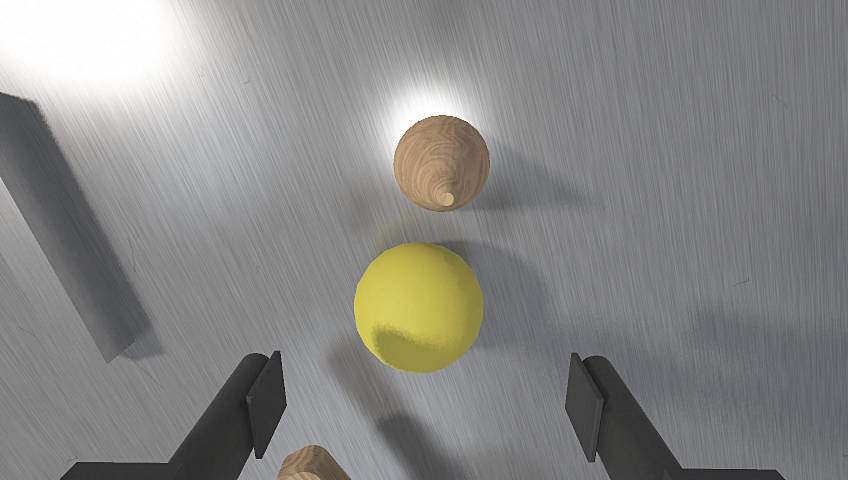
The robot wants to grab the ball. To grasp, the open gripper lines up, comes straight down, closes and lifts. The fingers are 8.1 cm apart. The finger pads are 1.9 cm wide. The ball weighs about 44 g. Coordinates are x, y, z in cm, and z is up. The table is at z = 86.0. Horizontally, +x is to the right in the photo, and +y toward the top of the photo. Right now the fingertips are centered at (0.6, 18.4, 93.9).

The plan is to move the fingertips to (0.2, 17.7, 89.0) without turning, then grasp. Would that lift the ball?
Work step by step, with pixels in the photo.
Open fingertips: (316, 318) and (520, 319)
Their height above the table: 3.0 cm
Way in: clear.
The fingers overlap it by 2.2 cm from their tips.
Width at the pads: 5.0 cm
Once gripped, the pads press on it about 10° from head-on.
Weight: about 44 g
Center of mass: (418, 306), 0.3 cm horizontally from the middle of where it's gripped
The pads can hold that.
Answer: Yes.

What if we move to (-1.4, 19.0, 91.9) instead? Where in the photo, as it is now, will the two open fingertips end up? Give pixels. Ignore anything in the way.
(242, 323) and (491, 325)

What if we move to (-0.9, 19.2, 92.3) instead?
(250, 326) and (506, 328)

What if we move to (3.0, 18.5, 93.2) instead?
(370, 363) and (641, 365)

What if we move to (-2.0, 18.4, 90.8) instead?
(241, 324) and (469, 325)
